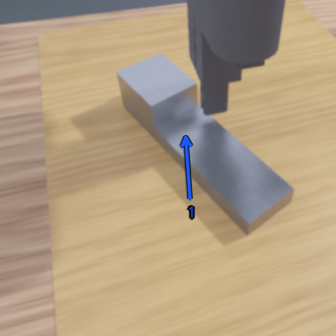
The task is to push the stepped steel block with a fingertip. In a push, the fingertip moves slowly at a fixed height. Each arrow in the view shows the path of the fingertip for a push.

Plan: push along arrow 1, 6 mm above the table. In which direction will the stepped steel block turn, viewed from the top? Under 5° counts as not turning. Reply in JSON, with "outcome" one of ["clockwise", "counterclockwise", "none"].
{"outcome": "counterclockwise"}
